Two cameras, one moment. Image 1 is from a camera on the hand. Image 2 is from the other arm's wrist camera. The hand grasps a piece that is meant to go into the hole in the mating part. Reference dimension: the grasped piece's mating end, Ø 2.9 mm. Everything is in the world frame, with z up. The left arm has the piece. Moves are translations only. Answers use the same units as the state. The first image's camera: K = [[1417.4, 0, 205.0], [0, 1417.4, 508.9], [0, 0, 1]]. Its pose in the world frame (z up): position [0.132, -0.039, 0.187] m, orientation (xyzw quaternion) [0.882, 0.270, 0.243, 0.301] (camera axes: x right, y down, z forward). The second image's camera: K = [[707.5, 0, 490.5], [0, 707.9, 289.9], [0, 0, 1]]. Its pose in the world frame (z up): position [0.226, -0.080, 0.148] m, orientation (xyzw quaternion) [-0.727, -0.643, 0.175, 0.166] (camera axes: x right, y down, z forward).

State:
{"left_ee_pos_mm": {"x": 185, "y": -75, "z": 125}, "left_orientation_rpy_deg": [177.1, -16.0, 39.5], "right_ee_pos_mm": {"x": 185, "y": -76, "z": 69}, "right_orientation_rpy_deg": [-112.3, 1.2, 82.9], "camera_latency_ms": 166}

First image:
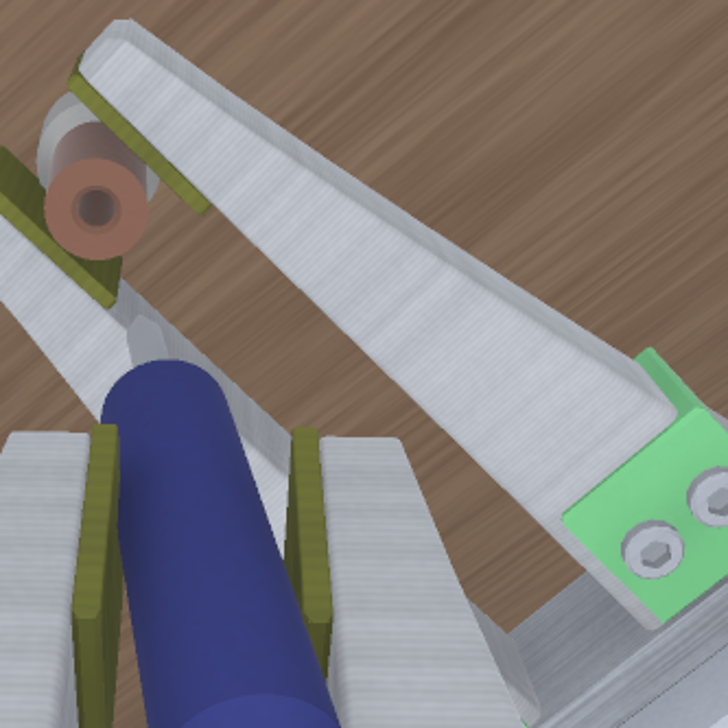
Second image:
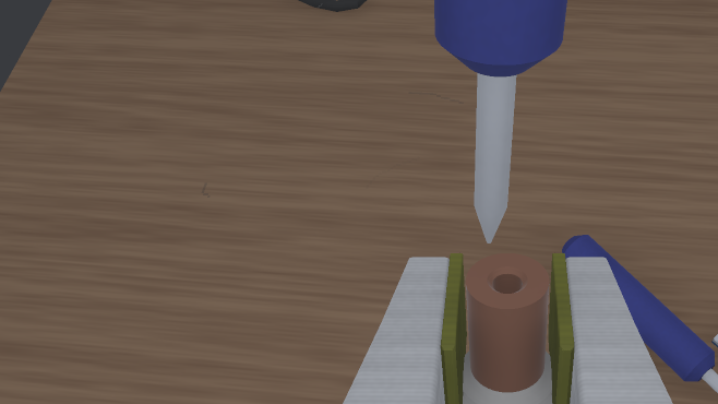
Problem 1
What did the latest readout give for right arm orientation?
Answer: [-112.3, 1.2, 82.9]

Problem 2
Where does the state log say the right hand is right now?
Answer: {"x": 185, "y": -76, "z": 69}

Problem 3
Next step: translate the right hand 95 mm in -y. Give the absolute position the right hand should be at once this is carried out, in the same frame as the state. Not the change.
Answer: {"x": 185, "y": -171, "z": 69}

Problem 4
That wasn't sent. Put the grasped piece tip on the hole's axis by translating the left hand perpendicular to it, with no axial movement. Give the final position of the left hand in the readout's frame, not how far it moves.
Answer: {"x": 179, "y": -73, "z": 123}
